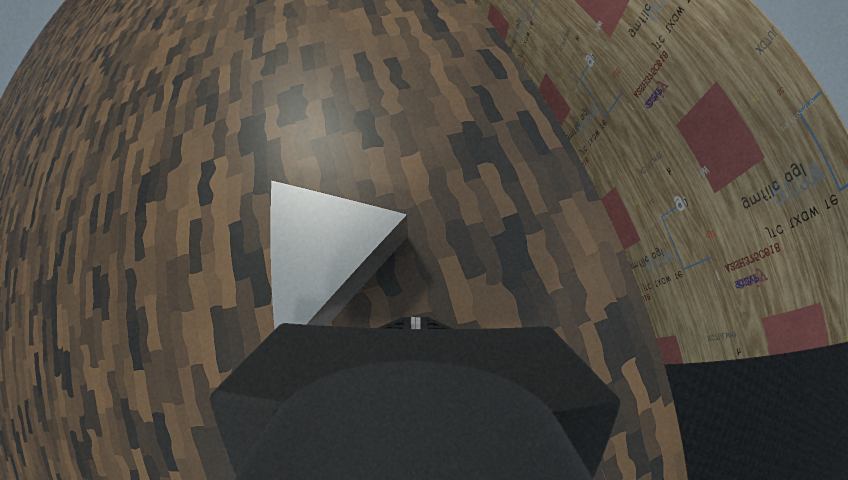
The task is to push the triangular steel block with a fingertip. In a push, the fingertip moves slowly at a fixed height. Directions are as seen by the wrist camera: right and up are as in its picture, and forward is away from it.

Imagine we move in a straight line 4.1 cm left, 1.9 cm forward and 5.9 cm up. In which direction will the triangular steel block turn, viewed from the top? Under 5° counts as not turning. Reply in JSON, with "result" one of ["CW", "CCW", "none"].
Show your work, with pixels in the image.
The push goes from [415, 321] to [342, 204].
In the image, it goes mostly up.
The center of mass is at [322, 255].
The push's line passes right of the center of mass.
Pushing up, right of the center of mass, turns it counterclockwise.
Answer: {"result": "CCW"}
